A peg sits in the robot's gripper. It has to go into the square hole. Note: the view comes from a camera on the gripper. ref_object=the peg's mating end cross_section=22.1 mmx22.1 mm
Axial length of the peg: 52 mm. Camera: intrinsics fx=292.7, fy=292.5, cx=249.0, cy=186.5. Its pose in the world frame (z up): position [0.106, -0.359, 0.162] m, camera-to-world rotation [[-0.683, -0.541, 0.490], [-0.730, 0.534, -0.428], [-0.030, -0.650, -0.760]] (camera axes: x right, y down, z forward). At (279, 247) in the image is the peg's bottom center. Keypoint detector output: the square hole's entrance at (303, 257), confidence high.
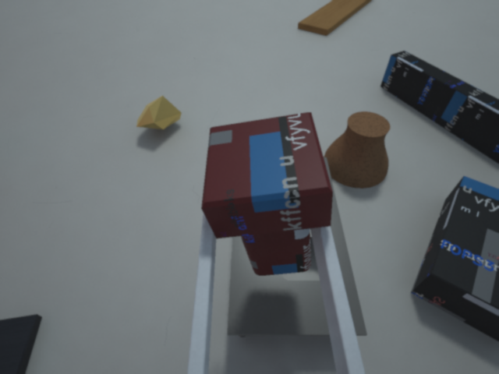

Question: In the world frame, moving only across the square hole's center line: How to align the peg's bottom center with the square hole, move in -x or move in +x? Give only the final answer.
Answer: -x

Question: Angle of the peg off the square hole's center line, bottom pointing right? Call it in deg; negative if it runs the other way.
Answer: 8

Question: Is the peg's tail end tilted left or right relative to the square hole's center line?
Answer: left

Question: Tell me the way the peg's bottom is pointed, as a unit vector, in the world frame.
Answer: [-0.10, -0.10, -0.99]

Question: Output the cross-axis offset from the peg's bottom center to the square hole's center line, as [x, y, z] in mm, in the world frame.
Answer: [-2.3, -16.9, 0.0]

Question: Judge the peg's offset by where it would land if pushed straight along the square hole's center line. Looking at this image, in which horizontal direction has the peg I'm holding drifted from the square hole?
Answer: To the left.

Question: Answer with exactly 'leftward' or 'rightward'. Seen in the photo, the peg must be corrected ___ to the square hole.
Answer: rightward

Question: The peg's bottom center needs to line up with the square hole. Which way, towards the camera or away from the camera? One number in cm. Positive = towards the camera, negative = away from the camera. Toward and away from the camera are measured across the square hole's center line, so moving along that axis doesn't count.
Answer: -1.31

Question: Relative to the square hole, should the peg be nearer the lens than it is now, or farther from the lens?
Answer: Farther
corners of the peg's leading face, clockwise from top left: (251, 227), (303, 221), (312, 271), (253, 276)
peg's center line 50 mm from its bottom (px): (262, 156)
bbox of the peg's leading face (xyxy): [251, 221, 312, 276]
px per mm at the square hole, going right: 2.1
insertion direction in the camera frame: [0.03, 0.65, 0.76]
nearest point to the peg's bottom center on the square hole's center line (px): (311, 225)
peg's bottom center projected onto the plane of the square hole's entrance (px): (276, 277)
